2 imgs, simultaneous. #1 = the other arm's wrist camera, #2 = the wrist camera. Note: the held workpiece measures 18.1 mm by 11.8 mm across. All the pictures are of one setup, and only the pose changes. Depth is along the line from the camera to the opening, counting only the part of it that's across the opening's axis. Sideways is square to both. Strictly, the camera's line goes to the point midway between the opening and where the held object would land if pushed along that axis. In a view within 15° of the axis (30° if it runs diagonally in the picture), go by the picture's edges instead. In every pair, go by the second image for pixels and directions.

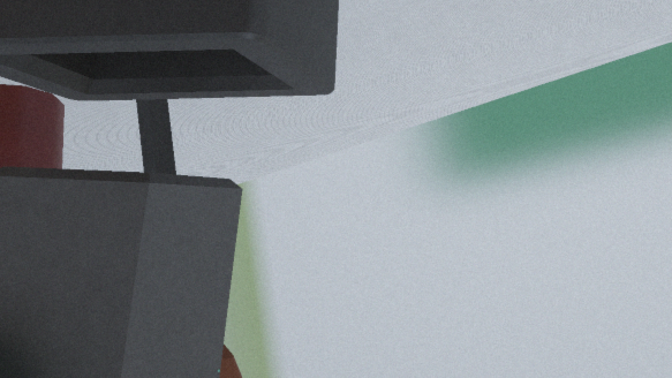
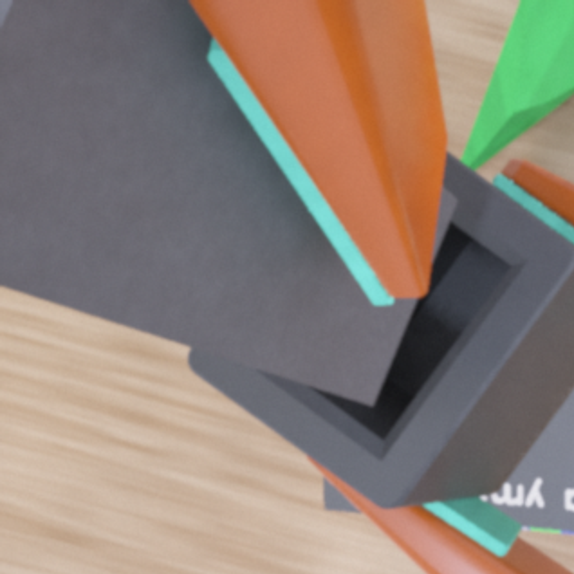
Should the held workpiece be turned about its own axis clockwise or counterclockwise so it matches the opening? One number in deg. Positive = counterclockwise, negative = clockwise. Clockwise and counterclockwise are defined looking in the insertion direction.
-15
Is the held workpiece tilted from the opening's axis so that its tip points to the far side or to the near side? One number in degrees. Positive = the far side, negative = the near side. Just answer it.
-2
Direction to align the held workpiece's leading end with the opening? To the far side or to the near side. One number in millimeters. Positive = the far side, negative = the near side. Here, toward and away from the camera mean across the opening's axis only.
0.9

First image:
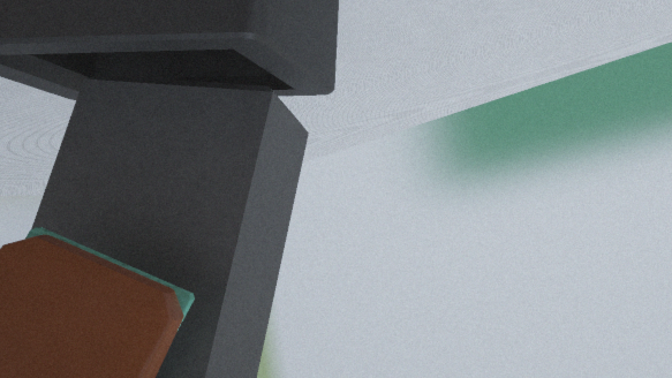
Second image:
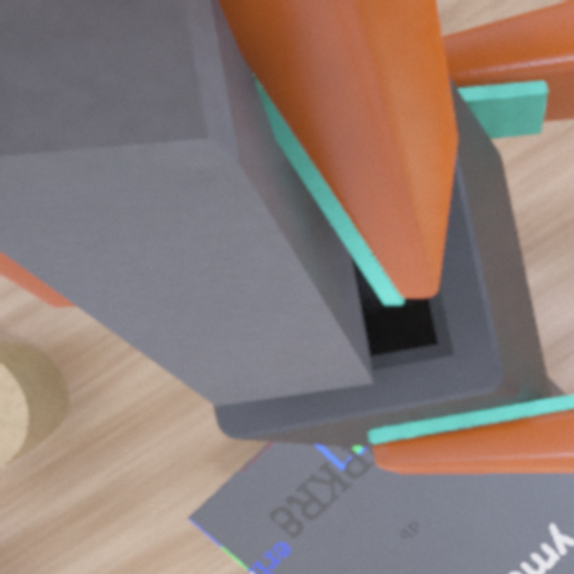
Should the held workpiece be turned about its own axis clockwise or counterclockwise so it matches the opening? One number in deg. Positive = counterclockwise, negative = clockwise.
1
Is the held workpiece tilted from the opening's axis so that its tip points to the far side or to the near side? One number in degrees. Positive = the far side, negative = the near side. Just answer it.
4
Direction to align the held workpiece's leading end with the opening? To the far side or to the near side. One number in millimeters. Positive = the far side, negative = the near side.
-0.9
